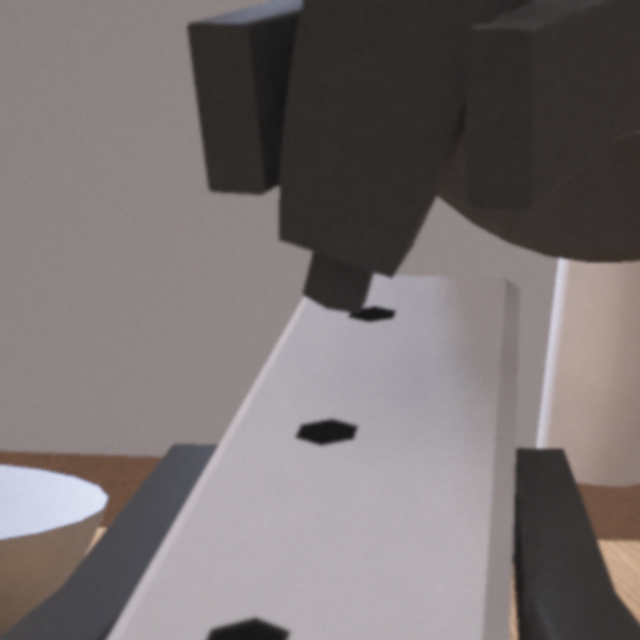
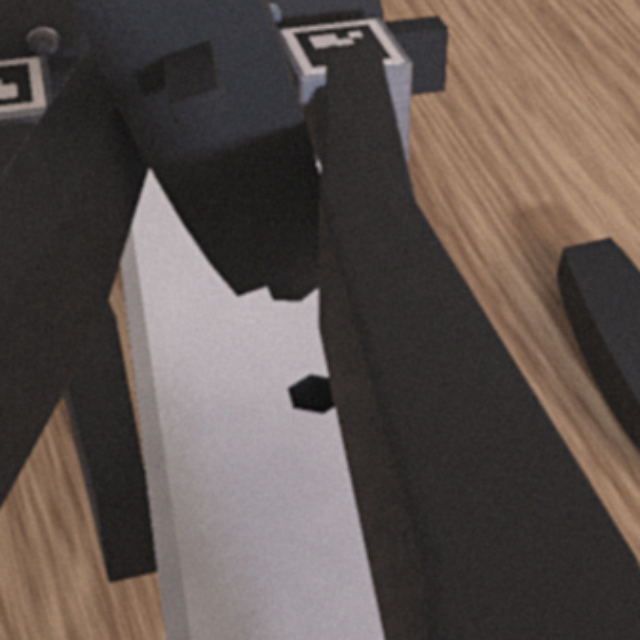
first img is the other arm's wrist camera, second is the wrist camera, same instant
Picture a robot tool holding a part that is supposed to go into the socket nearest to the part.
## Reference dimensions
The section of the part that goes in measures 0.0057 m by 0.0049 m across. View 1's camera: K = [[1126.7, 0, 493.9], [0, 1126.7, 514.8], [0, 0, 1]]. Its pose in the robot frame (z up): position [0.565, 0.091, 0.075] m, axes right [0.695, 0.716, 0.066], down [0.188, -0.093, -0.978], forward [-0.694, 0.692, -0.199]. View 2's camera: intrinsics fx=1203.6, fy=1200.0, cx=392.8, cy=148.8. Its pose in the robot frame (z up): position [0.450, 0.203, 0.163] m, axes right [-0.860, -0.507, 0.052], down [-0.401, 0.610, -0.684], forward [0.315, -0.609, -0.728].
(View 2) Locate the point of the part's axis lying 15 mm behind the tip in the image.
[243, 156]

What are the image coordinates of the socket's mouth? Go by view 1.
[326, 431]

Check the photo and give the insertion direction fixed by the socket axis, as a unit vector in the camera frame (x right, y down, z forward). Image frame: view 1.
[-0.02, 0.88, 0.48]

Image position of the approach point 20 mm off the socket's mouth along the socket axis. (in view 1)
[313, 204]

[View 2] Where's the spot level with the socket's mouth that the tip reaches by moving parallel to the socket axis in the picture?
[299, 387]

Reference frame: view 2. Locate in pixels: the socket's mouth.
[316, 393]

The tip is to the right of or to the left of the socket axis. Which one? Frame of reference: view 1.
right

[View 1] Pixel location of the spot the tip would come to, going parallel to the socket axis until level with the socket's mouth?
[341, 438]

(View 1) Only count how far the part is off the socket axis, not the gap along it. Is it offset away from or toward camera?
Toward

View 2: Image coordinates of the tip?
[296, 283]

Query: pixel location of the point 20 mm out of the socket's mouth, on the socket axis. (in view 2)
[313, 219]

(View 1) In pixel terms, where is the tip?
[333, 300]

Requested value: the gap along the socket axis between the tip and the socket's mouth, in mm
12.5 mm

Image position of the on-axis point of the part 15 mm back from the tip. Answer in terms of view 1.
[381, 119]

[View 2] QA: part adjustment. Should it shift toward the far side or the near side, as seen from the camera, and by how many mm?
Near side, 0.9 mm

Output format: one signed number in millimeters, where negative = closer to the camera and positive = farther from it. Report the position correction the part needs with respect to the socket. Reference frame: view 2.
-0.9
